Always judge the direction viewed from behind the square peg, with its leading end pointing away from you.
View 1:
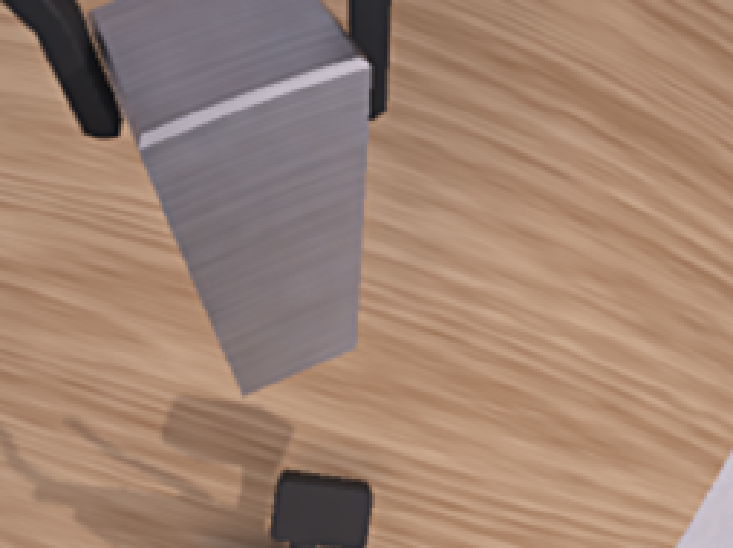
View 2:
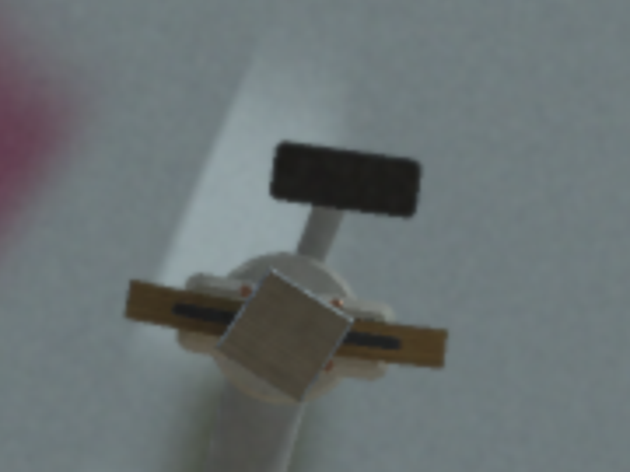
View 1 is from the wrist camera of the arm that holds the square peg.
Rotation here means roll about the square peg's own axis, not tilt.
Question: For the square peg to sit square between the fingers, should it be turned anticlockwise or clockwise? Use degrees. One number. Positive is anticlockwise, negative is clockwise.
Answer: -24

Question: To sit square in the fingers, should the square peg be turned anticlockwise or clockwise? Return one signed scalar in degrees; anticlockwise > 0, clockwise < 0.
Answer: -24

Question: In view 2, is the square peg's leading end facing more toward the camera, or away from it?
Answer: Toward
